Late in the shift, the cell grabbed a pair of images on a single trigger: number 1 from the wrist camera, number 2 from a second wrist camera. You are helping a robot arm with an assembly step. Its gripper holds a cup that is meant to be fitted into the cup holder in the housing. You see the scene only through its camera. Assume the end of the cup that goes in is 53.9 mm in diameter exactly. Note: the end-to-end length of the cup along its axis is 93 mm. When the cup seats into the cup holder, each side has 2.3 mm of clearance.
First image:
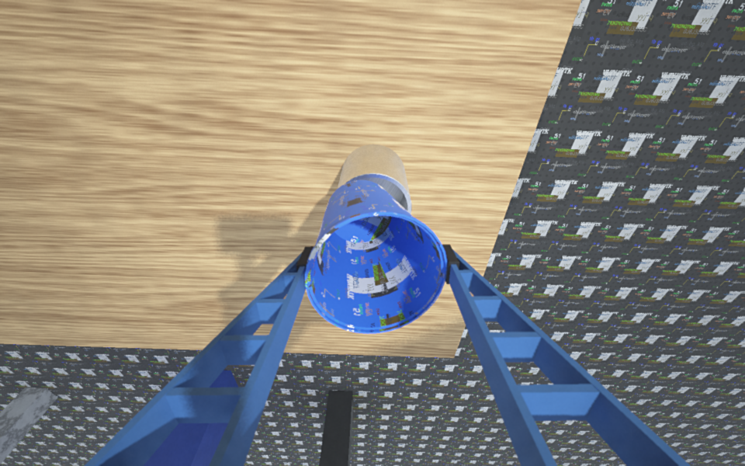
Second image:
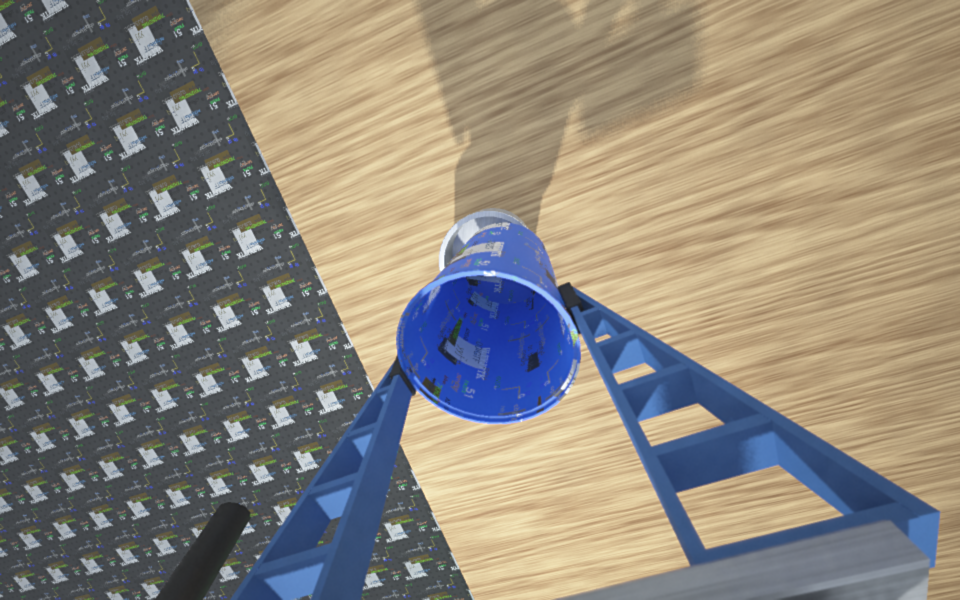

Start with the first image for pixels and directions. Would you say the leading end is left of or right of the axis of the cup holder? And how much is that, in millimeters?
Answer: left, 10.0 mm

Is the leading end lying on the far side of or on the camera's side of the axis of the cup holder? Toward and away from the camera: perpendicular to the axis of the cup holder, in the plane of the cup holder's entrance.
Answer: camera's side

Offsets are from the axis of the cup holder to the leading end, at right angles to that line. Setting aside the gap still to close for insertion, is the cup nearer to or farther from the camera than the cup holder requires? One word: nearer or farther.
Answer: nearer

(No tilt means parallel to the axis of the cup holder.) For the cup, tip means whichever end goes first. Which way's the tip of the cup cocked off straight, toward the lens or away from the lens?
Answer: Away

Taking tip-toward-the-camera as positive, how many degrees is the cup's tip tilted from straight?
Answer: -11 degrees
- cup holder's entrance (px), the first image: (372, 209)
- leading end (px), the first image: (360, 213)
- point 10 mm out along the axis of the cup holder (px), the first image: (372, 216)
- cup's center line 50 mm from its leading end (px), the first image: (368, 241)
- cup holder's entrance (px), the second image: (488, 262)
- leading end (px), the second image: (504, 265)
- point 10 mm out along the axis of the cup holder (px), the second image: (487, 265)
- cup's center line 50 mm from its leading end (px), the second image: (496, 304)
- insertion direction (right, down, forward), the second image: [0.08, -0.26, 0.96]
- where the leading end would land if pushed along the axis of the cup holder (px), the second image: (504, 262)
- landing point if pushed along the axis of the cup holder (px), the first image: (361, 205)

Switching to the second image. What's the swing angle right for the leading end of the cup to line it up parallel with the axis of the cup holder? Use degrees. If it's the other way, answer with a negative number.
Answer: -4

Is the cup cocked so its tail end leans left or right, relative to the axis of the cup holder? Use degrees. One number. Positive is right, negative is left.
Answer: -4

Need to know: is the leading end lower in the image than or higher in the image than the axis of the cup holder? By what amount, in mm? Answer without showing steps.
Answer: higher, 0.3 mm
